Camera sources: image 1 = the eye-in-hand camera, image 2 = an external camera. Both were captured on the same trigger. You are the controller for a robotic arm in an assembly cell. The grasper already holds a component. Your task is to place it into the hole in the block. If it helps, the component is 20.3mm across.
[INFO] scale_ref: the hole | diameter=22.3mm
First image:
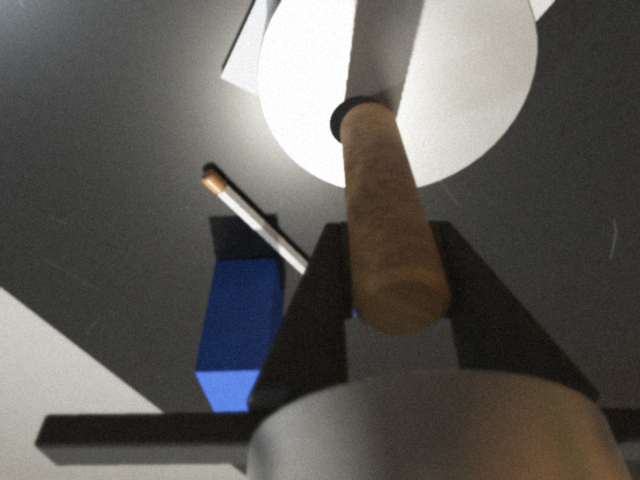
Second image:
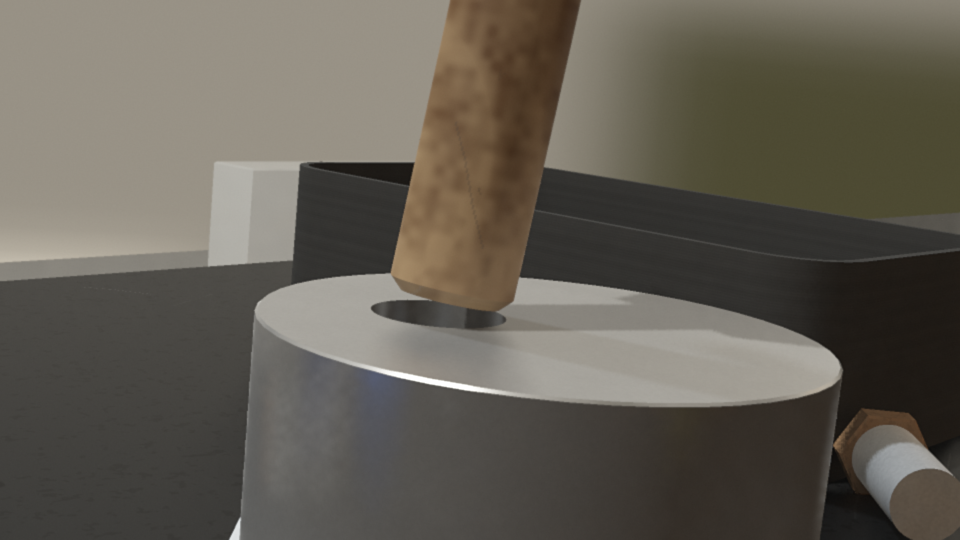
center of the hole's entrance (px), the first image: (359, 123)
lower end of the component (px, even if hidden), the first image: (368, 127)
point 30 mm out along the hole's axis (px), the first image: (365, 175)
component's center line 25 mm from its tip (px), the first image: (374, 161)
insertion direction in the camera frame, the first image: [0.00, -0.72, 0.70]
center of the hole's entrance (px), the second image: (438, 313)
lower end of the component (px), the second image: (449, 299)
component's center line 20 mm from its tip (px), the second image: (476, 177)
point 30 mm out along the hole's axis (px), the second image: (455, 129)
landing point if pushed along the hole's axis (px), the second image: (448, 317)
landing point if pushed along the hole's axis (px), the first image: (367, 123)
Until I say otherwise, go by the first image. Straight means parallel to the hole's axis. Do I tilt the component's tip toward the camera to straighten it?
Yes.
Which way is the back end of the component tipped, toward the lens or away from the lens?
Toward the lens
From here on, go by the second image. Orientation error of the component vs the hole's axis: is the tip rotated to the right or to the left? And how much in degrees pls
7° left
